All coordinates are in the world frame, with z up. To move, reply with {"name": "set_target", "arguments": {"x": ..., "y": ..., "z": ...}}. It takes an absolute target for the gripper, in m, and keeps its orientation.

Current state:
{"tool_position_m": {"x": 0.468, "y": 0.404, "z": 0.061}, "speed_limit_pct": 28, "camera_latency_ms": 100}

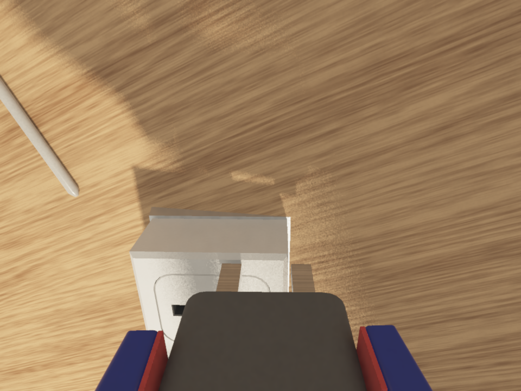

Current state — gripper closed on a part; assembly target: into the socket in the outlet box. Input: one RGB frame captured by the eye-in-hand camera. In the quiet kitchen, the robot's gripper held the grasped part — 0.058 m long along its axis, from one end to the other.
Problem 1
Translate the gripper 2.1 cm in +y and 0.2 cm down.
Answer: {"name": "set_target", "arguments": {"x": 0.468, "y": 0.425, "z": 0.059}}

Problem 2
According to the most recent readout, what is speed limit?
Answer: 28%
